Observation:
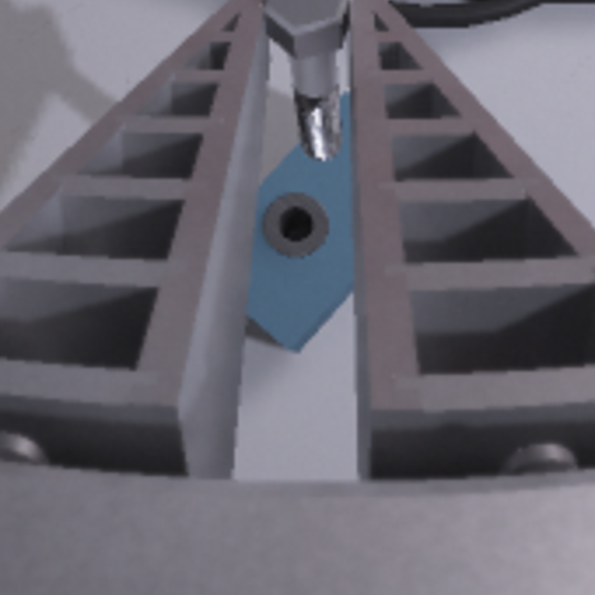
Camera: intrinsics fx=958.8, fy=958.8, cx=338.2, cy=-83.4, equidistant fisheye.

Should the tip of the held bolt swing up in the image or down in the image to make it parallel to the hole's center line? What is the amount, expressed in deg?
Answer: up, 15°
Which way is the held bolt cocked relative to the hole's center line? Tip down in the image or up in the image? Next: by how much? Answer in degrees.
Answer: down, 15°
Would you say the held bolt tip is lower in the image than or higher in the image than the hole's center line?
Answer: higher
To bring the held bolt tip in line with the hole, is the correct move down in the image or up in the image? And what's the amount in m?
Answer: down, 0.009 m
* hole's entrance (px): [295, 224]
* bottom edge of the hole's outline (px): [295, 241]
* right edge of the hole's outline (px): [313, 224]
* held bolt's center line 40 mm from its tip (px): [308, 20]
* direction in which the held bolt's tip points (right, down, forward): [0.04, 0.67, 0.74]
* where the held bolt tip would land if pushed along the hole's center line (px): [330, 188]
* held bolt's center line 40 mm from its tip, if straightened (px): [309, 80]
